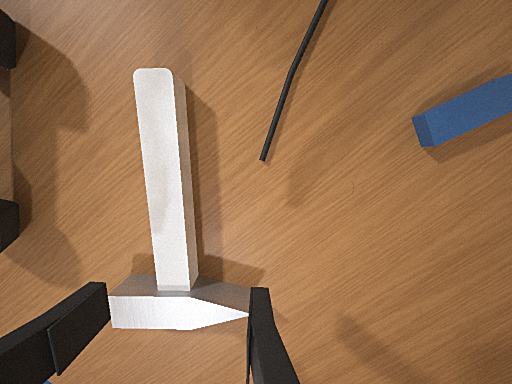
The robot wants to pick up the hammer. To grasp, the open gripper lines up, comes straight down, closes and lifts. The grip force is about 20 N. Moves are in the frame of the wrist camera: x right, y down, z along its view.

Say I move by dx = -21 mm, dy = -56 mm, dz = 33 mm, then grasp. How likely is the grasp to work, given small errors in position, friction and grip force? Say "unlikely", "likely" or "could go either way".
could go either way
